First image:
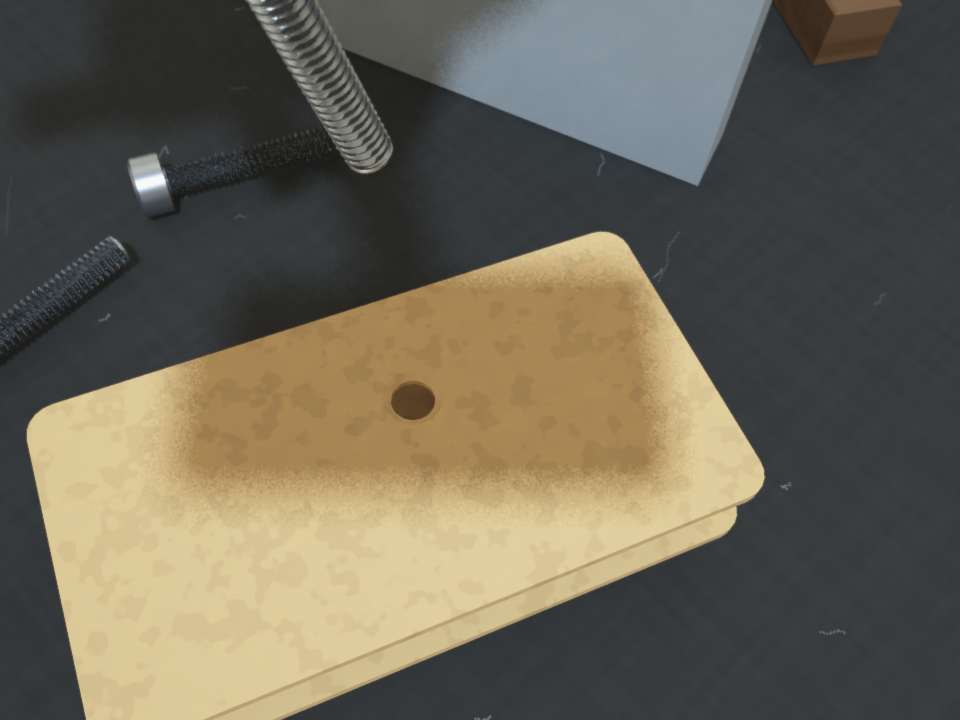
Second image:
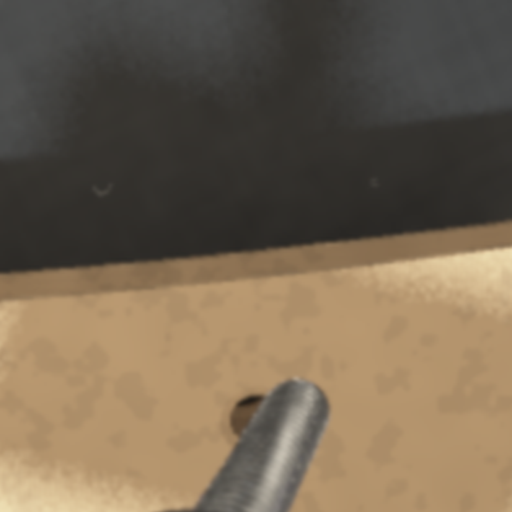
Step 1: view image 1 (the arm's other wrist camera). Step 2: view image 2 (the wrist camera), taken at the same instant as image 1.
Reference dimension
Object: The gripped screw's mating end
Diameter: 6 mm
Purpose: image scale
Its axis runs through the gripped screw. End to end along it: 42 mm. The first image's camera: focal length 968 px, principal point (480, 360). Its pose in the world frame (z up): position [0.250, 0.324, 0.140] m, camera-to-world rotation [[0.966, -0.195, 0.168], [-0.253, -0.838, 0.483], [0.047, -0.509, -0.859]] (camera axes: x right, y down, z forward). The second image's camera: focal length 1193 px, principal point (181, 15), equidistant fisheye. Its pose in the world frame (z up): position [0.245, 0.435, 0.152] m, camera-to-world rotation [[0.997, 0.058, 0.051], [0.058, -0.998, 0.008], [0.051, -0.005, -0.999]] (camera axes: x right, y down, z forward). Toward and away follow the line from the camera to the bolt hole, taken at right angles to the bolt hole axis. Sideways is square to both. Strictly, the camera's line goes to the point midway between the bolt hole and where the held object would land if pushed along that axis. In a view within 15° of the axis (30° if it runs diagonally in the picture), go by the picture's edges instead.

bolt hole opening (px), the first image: (412, 397)
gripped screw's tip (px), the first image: (370, 154)
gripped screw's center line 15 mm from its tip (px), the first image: (320, 67)
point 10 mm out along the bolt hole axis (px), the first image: (412, 361)
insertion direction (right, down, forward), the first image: [-0.05, 0.51, 0.86]
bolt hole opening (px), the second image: (257, 421)
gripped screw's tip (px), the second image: (297, 409)
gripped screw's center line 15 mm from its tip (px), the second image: (264, 470)
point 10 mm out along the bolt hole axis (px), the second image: (267, 451)
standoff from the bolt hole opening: 36.2 mm
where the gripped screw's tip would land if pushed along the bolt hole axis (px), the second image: (251, 310)
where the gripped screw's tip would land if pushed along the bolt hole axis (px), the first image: (382, 321)
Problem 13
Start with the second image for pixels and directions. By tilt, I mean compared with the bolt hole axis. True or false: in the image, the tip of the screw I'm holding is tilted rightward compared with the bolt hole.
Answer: True
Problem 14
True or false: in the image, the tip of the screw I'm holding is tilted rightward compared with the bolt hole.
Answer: True
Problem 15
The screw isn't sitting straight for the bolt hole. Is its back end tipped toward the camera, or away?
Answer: Toward
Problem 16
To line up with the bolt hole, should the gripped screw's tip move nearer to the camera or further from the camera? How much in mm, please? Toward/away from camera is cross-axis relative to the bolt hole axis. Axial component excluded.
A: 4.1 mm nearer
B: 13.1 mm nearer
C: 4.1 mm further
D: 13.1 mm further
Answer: D
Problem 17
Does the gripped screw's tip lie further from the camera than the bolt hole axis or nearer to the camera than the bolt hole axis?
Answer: nearer
